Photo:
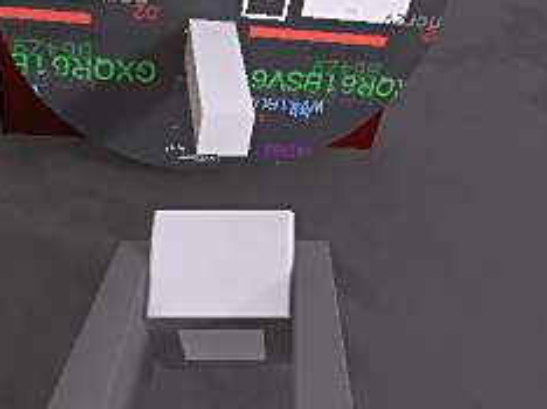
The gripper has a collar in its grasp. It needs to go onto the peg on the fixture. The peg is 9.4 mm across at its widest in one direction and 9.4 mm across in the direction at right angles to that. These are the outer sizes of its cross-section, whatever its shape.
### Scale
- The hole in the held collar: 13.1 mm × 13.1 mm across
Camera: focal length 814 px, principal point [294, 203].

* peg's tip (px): [225, 135]
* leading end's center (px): [228, 242]
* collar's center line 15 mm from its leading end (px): [224, 324]
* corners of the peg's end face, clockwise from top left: [202, 112], [254, 115], [247, 155], [196, 154]
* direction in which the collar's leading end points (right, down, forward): [0.00, -0.85, 0.52]
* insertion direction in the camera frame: [-0.17, -0.68, 0.71]
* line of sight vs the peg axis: 38.9°
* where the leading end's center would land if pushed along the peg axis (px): [216, 166]
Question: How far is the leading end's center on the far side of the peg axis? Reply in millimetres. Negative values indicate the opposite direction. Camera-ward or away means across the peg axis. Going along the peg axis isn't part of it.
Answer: 7.2
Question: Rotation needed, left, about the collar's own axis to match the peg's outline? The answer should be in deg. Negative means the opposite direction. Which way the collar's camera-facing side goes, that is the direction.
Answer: -12.1
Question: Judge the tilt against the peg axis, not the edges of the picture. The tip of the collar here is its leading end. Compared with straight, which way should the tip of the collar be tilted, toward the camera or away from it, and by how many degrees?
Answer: Away from the camera, 14.5°
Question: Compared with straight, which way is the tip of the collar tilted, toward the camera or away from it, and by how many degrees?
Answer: Toward the camera, 14.5°
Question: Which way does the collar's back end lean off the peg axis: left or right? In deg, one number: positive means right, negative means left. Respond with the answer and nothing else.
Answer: -10.0
